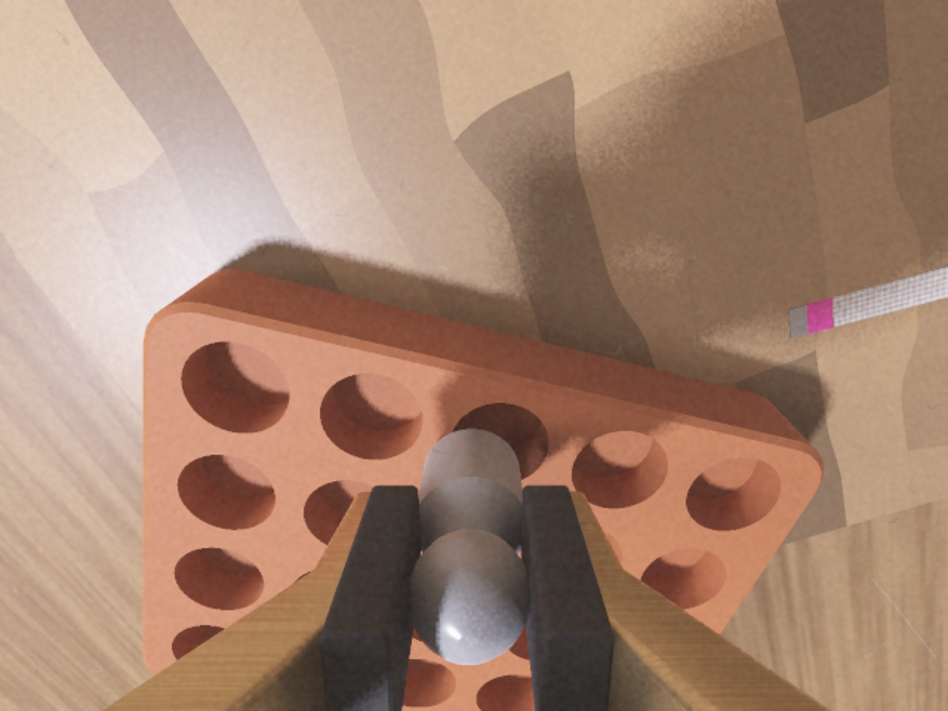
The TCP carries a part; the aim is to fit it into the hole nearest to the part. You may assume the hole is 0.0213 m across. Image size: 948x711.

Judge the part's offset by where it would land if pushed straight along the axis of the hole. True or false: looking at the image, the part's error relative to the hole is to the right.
False
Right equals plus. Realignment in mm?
6.0 mm
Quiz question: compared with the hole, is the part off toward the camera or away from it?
Away from it
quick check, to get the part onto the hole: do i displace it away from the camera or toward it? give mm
toward the camera, 3.7 mm
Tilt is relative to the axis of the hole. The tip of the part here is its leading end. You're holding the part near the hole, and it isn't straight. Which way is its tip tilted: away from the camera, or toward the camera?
away
